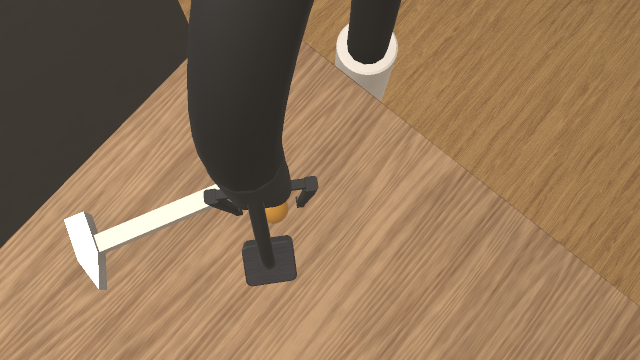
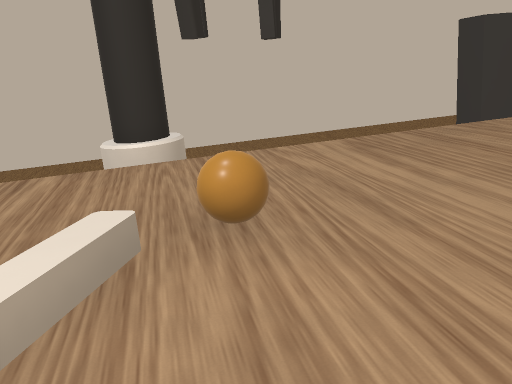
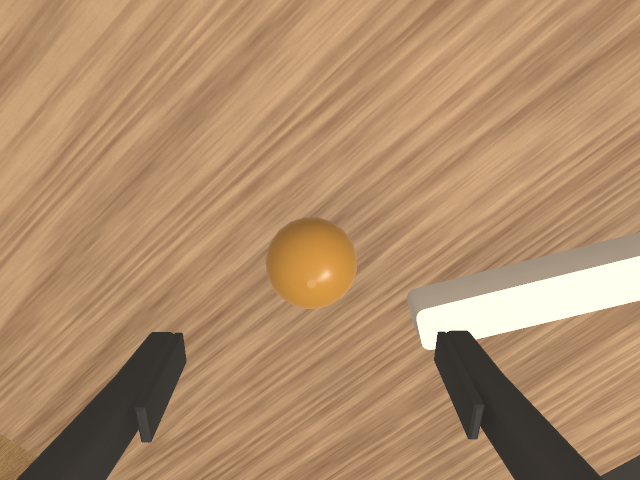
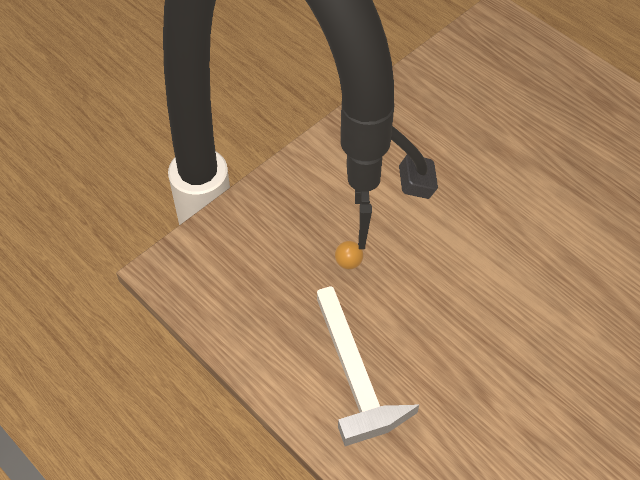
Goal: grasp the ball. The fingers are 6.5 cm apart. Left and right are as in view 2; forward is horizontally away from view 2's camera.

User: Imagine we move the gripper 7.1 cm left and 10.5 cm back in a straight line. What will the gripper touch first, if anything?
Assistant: Nothing
